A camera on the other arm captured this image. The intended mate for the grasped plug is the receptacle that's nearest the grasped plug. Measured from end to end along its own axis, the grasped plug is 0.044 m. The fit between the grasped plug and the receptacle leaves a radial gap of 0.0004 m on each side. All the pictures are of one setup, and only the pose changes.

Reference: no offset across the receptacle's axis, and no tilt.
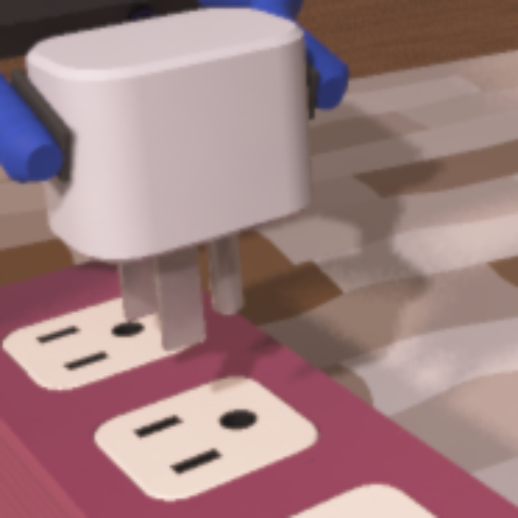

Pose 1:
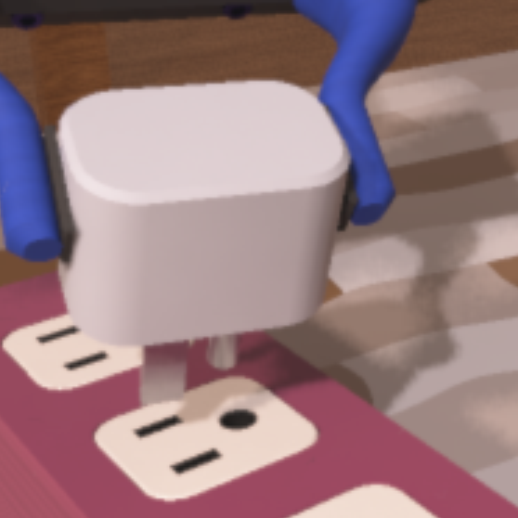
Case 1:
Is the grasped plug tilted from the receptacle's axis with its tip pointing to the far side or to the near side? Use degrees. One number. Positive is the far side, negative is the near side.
18

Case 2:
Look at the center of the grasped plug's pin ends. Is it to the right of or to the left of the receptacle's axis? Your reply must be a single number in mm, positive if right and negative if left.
-2

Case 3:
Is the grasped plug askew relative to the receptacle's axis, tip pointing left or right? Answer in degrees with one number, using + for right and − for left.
-8

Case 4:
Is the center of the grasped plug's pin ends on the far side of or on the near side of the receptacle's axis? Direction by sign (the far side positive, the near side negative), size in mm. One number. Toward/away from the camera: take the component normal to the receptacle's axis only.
0

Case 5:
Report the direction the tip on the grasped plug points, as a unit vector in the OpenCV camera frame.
[-0.15, 0.78, 0.60]

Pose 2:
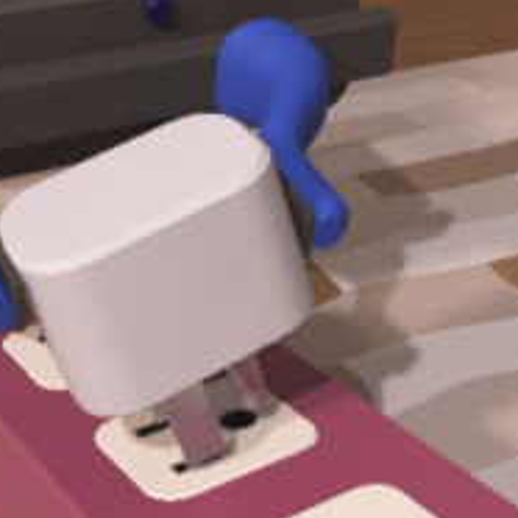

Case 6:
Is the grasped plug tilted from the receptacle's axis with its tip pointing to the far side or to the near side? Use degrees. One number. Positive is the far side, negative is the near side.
10

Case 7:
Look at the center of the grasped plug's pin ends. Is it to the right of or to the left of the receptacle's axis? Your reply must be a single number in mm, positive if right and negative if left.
2

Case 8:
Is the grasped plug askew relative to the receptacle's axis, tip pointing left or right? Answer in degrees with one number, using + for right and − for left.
12

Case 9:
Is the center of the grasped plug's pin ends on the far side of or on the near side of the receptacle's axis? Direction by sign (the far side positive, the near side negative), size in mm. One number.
-4

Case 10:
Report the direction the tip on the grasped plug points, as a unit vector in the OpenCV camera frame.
[0.21, 0.82, 0.53]

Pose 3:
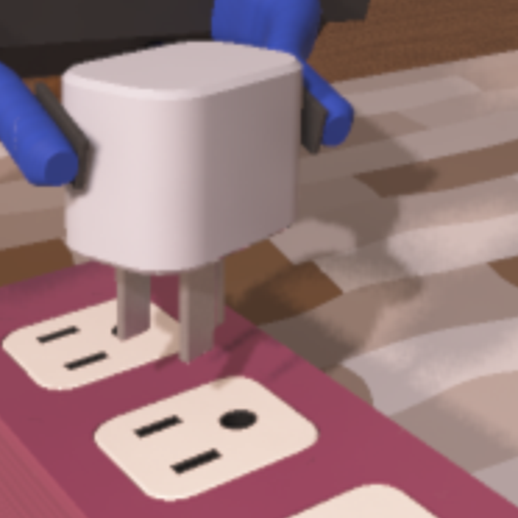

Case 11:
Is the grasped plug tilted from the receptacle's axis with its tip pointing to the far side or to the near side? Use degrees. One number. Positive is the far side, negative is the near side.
-3

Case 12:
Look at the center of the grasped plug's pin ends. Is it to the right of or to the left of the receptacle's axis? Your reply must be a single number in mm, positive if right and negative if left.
-2

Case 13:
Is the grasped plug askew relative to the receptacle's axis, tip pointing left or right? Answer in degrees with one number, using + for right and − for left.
-5

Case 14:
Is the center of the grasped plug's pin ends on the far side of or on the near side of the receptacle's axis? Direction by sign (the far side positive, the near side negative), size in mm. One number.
9

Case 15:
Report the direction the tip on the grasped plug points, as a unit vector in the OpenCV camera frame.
[-0.04, 0.95, 0.30]
